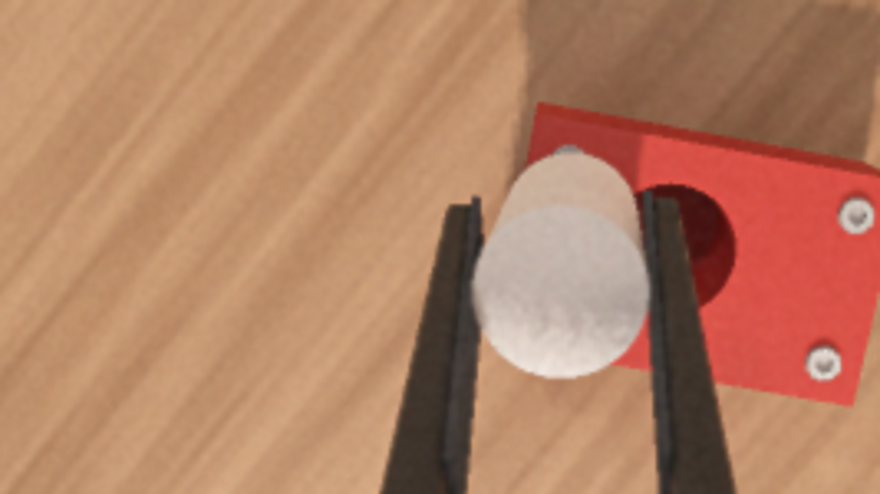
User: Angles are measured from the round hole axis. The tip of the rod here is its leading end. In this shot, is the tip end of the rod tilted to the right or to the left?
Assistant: It's tilted to the right.
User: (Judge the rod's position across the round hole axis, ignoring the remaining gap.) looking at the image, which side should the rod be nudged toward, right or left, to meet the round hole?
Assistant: right
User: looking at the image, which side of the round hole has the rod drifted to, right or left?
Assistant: left
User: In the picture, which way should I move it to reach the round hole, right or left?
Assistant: right
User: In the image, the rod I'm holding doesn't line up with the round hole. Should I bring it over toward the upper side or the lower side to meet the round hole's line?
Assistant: lower
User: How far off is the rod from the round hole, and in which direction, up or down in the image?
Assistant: 4.6 mm up
